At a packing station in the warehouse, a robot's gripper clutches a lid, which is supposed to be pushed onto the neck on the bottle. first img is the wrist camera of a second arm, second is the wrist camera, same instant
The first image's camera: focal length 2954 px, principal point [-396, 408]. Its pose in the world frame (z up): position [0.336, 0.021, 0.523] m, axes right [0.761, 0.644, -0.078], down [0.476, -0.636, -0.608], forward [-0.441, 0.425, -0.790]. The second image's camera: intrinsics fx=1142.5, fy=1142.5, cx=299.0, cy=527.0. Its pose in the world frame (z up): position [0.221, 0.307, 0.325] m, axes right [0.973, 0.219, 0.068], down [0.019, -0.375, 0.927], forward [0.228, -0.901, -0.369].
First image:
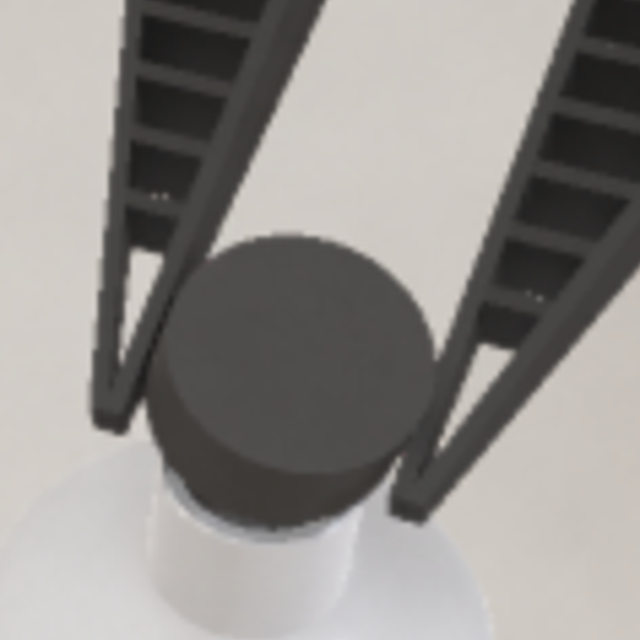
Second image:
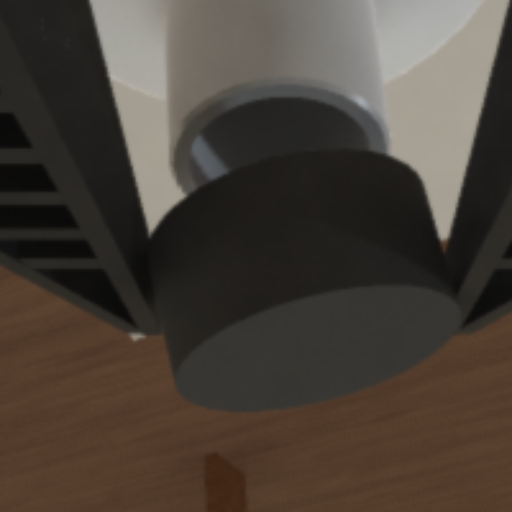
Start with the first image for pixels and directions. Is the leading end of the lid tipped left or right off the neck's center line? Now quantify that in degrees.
Left, 7°

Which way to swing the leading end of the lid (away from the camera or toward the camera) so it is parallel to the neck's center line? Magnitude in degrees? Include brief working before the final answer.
If it were straight, the lid would be seen about 38° from end-on
It's seen about 28° from end-on
Its rear end leans 38 - 28 = 10° toward the camera, so its leading end points away from the camera
Answer: Toward, 10°
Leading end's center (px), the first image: [274, 407]
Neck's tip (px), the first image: [262, 462]
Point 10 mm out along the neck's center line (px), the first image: [271, 410]
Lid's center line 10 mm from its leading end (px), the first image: [292, 368]
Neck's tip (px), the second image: [280, 162]
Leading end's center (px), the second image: [286, 229]
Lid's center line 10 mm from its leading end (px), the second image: [308, 317]
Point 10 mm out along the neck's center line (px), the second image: [286, 240]
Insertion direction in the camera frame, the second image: [-0.07, -0.93, 0.37]
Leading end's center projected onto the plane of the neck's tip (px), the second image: [280, 156]
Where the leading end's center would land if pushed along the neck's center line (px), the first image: [265, 456]
